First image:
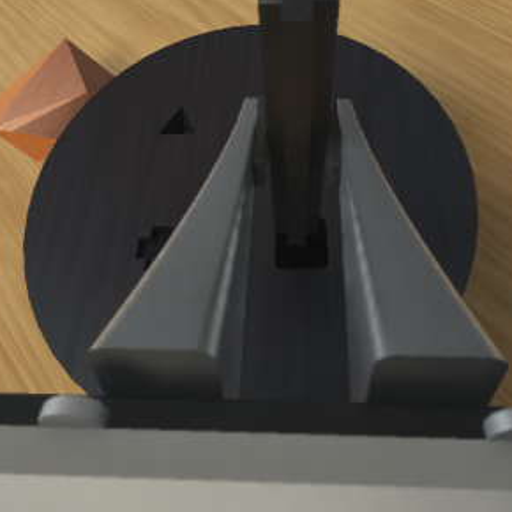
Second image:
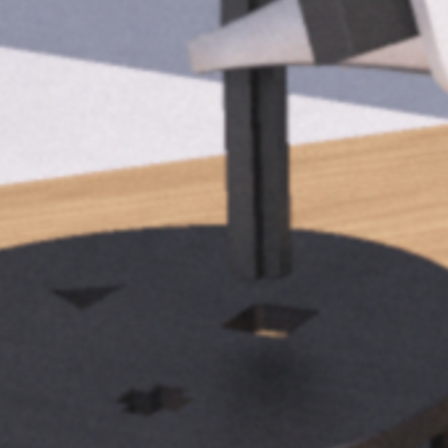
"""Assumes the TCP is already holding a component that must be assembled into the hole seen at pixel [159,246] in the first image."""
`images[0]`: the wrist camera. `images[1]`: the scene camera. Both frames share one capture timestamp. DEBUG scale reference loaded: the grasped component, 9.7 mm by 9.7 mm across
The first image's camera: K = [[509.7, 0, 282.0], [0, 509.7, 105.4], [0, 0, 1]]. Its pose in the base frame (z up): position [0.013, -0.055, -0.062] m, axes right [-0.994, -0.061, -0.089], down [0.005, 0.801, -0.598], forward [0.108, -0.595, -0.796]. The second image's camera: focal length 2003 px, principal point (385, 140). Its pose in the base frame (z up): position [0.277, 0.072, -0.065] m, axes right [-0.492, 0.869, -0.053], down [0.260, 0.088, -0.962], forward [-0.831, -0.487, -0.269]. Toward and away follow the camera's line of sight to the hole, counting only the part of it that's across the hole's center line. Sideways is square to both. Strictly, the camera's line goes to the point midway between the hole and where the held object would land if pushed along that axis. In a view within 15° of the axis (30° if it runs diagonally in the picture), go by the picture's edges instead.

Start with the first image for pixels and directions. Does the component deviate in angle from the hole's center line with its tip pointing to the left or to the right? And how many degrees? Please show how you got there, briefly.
Tip at (296, 225)
50 mm back along its center line: (297, 90)
If it were straight, that would be at (273, 89)
The difference has a component of 20.0 px to the right
At about 6.49 px/mm, that's 20.0 / 6.49 = 3.1 mm
Its tail end leans asin(3.1 / 50) = 4° that way, so its tip points to the left
Answer: Left, 4°
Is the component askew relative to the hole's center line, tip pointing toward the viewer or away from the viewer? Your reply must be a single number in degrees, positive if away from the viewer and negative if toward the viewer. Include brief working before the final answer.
Tip at (296, 225)
50 mm back along its center line: (297, 90)
If it were straight, that would be at (273, 89)
The difference has a component of 10.2 px toward the viewer
At about 5.38 px/mm, that's 10.2 / 5.38 = 1.9 mm
Its tail end leans asin(1.9 / 50) = 2° that way, so its tip points away from the viewer
Answer: 2
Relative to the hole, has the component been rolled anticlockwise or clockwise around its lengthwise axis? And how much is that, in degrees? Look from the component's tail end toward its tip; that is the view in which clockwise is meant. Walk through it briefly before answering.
Across its tip, its midline runs from (275, 225) to (317, 226)
Matched to the hole, that would run from (275, 225) to (317, 225)
So it's rolled about 1° clockwise
Answer: Clockwise, 1°
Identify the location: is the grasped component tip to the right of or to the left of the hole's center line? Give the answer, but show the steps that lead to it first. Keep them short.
Tip at (296, 225), hole at (159, 246)
Gap along the axis ≈ 8.0 mm
Pushed straight in, it lands at (298, 239)
Its miss has a component of 129.7 px to the right
Scale that way ≈ 4.2 px/mm
Offset = 129.7 / 4.2 = 30.9 mm
Answer: Right
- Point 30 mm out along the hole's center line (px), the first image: (116, 189)
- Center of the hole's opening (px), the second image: (154, 398)
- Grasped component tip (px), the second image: (260, 274)
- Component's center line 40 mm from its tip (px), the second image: (253, 30)
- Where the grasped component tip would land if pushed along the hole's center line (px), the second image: (264, 320)
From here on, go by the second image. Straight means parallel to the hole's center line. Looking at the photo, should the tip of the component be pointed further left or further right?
It should be pointed further right.
